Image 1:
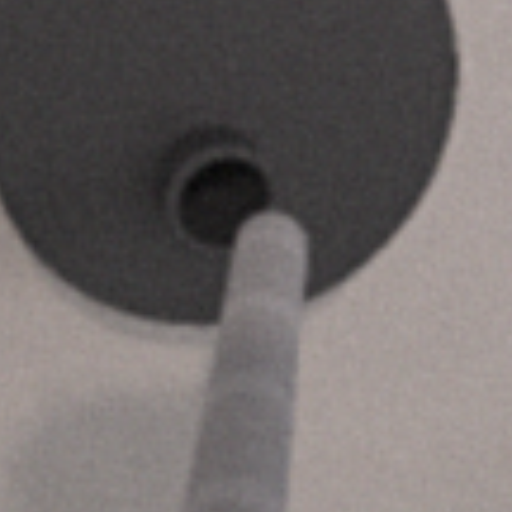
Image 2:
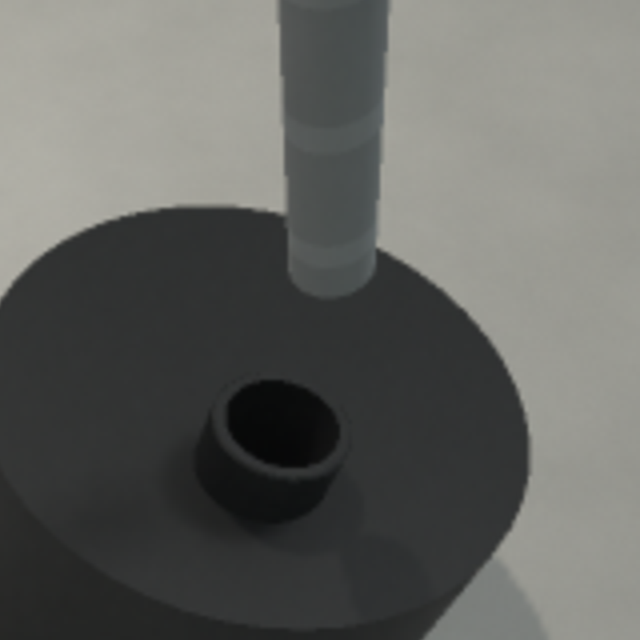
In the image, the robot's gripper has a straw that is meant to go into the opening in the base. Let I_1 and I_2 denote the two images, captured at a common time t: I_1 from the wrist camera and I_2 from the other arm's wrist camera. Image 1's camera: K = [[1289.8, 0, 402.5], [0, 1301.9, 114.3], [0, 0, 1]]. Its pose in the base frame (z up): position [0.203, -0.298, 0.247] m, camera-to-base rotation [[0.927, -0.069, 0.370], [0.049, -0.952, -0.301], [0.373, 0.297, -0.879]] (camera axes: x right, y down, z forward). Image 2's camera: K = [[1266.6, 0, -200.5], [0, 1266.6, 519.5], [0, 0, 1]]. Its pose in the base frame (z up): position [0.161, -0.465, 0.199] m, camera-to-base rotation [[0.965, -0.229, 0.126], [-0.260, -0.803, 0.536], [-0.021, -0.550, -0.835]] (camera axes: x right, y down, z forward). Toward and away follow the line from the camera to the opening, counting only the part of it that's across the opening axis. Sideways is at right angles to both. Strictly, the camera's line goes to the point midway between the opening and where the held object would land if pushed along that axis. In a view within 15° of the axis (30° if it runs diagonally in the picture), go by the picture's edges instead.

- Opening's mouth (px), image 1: x=225, y=202
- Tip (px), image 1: x=272, y=245
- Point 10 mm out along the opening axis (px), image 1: x=241, y=225
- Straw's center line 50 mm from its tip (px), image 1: x=245, y=433
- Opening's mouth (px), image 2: x=282, y=423
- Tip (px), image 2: x=331, y=264
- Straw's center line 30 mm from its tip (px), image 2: x=332, y=90
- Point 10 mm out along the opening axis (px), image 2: x=304, y=377
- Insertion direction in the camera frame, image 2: [0.02, 0.55, 0.83]
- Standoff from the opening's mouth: 2.75 cm
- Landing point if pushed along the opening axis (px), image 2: x=268, y=402
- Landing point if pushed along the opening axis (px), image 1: x=224, y=180

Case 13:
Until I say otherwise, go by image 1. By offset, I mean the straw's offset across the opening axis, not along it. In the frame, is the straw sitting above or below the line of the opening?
Above

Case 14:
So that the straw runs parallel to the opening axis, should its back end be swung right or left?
Right

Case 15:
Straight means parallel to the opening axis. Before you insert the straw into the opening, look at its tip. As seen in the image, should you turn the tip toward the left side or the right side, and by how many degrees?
The left side, 19.5 degrees

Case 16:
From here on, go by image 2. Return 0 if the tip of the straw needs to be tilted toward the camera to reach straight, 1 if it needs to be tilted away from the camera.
0

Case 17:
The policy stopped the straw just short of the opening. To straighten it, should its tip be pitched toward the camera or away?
Its tip should be pitched toward the camera.

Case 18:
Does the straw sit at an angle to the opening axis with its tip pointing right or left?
Right
